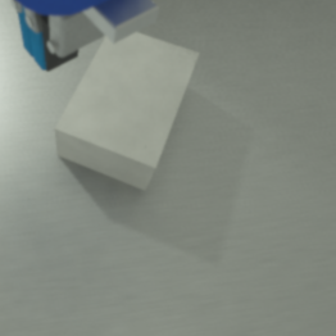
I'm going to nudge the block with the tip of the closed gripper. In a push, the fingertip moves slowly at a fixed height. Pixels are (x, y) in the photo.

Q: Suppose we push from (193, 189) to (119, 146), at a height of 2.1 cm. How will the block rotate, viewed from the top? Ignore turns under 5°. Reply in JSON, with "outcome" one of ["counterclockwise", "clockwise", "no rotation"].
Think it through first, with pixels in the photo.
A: In the photo, it goes mostly left.
The center of mass is at (128, 104).
The push's line passes below the center of mass.
Pushing left, below the center of mass, turns it clockwise.
Answer: {"outcome": "clockwise"}
